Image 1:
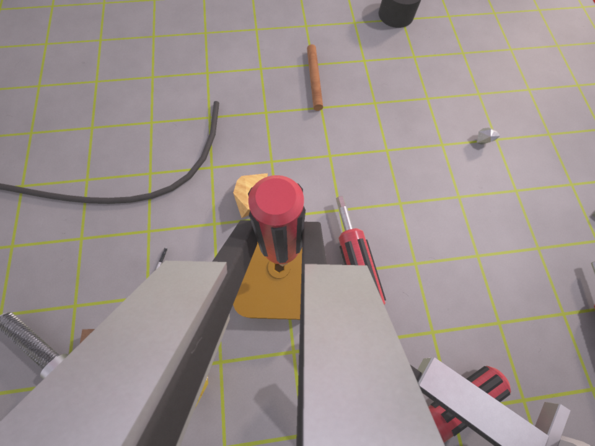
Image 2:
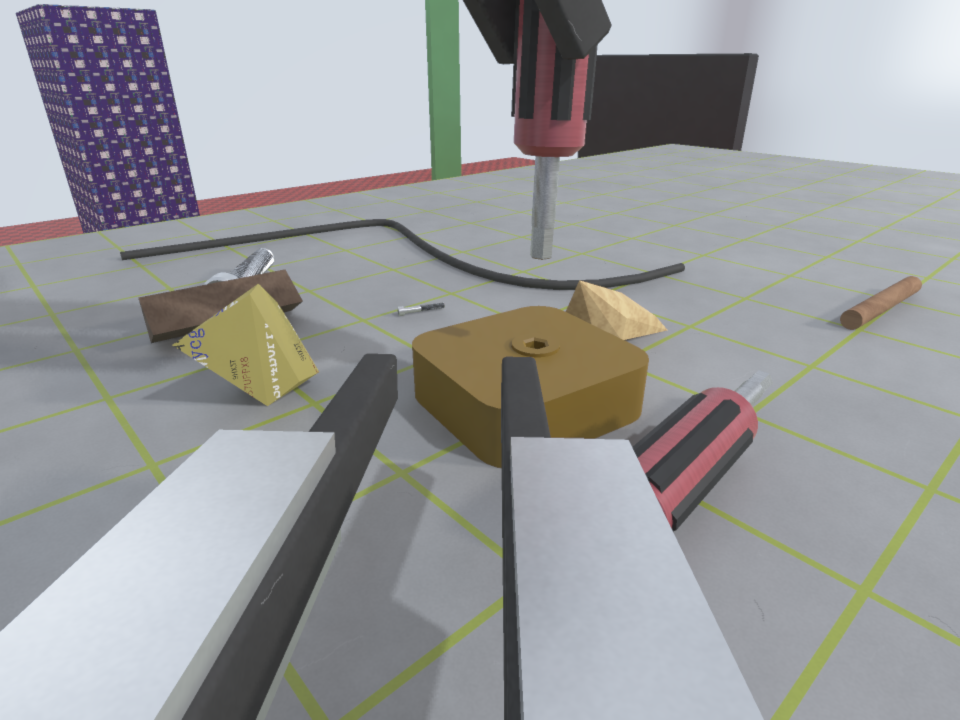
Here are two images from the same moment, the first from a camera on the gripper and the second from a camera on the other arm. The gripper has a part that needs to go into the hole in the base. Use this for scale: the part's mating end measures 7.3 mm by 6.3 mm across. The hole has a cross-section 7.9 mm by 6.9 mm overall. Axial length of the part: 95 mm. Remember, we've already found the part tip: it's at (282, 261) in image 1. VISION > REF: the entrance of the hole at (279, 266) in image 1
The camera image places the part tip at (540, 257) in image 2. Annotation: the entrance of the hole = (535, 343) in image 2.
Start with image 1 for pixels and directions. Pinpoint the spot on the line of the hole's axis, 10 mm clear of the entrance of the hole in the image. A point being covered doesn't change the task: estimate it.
(278, 264)

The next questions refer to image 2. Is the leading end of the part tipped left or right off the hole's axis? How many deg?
1 degree left

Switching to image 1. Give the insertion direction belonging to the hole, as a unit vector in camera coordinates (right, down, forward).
[-0.03, 0.32, 0.95]

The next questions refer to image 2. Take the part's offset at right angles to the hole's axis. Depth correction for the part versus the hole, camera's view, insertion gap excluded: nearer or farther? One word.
farther

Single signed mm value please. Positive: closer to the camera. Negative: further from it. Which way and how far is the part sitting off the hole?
4.0

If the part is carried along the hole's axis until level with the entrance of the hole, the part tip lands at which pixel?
(536, 348)

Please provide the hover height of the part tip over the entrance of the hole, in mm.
32.2

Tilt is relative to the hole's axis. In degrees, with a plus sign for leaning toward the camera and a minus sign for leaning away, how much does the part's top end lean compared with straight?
-2°

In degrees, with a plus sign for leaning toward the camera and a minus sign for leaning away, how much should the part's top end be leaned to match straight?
+2°

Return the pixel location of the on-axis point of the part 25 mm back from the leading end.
(546, 176)

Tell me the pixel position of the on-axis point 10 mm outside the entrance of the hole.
(536, 316)

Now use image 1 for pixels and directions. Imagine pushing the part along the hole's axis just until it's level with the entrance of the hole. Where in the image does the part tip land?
(283, 270)

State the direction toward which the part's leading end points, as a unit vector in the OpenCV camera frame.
[-0.02, 0.36, 0.93]

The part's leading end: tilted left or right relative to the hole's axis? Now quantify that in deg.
1 degree right
